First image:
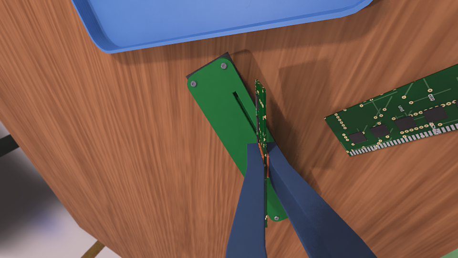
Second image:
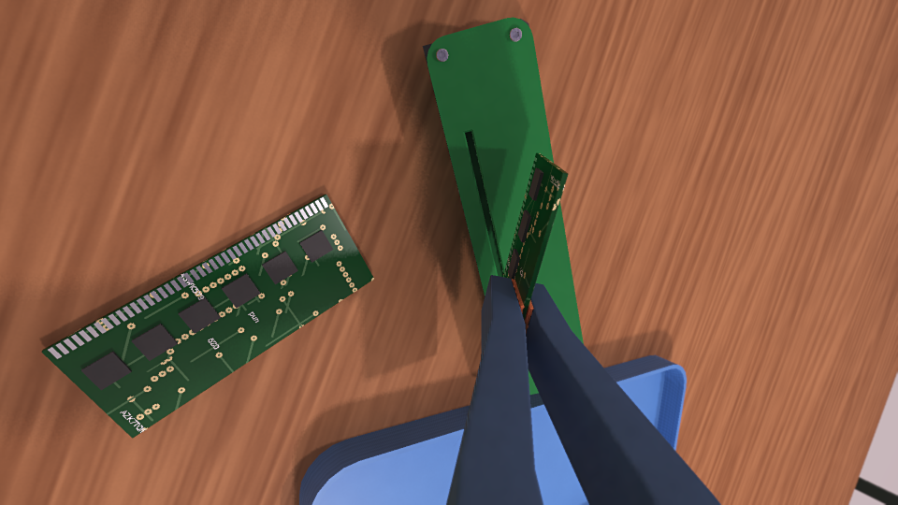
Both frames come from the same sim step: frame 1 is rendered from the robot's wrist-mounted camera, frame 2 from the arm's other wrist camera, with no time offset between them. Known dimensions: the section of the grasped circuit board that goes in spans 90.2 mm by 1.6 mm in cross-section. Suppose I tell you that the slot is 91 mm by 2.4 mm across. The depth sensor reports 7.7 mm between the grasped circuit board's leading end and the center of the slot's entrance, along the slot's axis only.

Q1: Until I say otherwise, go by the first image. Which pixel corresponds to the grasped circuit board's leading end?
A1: [257, 141]
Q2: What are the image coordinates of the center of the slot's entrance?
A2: [262, 143]
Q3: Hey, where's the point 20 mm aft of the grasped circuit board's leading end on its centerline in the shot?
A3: [261, 153]
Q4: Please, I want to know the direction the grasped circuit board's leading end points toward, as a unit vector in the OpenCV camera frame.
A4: [0.01, -0.36, 0.93]
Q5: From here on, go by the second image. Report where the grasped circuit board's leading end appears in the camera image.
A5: [505, 273]
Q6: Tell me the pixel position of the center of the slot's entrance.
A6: [495, 250]
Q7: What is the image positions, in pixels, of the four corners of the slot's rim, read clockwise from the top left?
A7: [465, 137], [472, 135], [519, 344], [514, 346]
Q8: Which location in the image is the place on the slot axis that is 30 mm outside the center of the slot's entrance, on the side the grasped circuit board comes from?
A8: [504, 283]
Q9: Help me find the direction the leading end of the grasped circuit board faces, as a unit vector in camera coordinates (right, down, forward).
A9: [0.01, -0.36, 0.93]
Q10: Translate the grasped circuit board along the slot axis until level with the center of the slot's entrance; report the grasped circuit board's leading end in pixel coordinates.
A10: [503, 265]
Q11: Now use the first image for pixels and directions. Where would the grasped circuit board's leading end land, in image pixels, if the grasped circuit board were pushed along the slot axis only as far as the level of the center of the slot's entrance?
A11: [256, 137]
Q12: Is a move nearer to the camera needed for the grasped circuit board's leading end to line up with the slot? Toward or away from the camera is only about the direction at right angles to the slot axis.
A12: no
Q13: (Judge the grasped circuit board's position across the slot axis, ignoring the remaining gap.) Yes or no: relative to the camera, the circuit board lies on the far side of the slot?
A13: No
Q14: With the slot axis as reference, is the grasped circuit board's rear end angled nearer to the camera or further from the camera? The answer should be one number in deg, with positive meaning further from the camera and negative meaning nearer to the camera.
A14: 0
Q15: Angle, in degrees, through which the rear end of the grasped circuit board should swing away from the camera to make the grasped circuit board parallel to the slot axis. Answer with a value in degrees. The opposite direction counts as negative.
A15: 0
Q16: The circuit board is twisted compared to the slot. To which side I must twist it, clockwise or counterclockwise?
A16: Counterclockwise
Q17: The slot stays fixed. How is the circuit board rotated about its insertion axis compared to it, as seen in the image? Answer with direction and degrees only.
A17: clockwise 25 degrees
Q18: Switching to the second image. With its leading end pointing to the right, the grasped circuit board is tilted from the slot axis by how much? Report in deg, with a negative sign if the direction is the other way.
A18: 0
